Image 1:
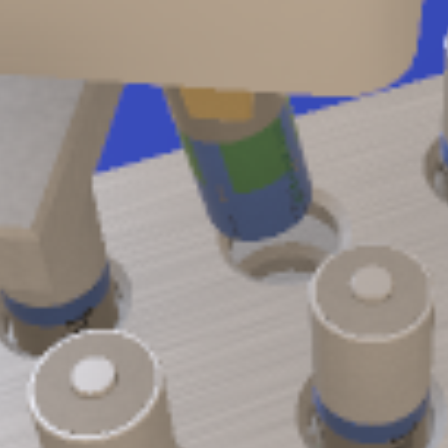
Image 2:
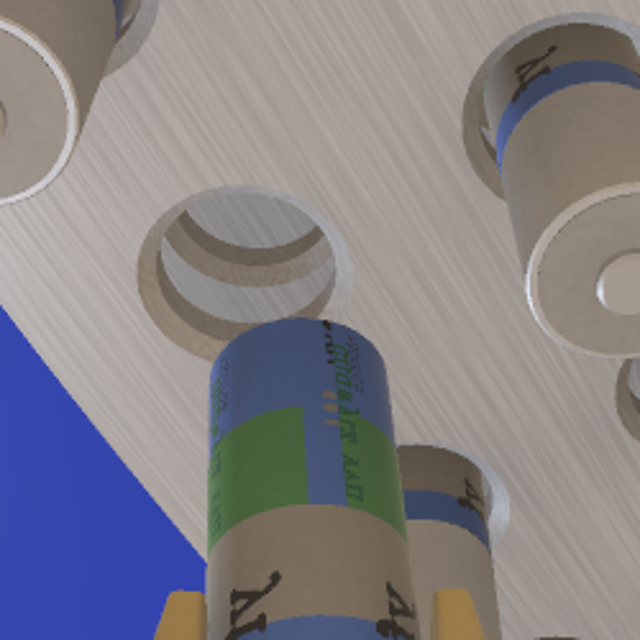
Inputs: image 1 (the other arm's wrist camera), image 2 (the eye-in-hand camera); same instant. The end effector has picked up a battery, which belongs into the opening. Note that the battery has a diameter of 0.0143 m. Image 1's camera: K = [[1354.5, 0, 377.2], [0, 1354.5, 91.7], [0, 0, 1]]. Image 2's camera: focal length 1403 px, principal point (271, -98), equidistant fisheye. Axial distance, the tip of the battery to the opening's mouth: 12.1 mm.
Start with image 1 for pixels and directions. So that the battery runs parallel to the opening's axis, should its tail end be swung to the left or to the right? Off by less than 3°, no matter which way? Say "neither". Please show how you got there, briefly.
Tip at (259, 199)
10 mm back along its center line: (244, 150)
If it were straight, that would be at (255, 147)
The difference has a component of 11.1 px to the left
At about 7.89 px/mm, that's 11.1 / 7.89 = 1.4 mm
Its tail end leans asin(1.4 / 10) = 8° that way, so its tip points to the right
So: right
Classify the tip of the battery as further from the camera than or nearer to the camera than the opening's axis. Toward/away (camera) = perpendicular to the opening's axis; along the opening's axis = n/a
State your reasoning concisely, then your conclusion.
Image 1: tip at (259, 199), opening at (284, 231)
Image 2: tip at (298, 380), opening at (244, 280)
Let g be the gap along the axis, d the offset away from image 1's camera, and s the offset to the right in image 1
s ≈ -3.0 mm
In image 1 it looks 4.5 mm out along the axis: 0.65 g + 0.76 d + 0.01 s = 4.5
In image 2 it looks 5.2 mm across the axis (right is positive): -0.94 d - 0.33 s = 5.2
Solving: g = 12.2 mm, d = -4.5 mm
So: nearer
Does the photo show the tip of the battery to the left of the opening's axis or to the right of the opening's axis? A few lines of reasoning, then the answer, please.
Tip at (259, 199), opening at (284, 231)
Gap along the axis ≈ 12.1 mm
Pushed straight in, it lands at (264, 257)
Its miss has a component of 21.8 px to the left
Scale that way ≈ 7.17 px/mm
Offset = 21.8 / 7.17 = 3.0 mm
So: left
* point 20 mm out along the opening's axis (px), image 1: (278, 132)
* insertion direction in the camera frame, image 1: [-0.01, 0.72, 0.69]
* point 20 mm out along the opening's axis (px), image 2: (229, 419)
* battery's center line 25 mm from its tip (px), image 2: (312, 627)
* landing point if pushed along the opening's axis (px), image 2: (301, 299)
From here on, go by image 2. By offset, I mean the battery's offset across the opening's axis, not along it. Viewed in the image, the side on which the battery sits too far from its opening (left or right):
Right
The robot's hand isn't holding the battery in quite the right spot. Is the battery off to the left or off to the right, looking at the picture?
It's off to the right.
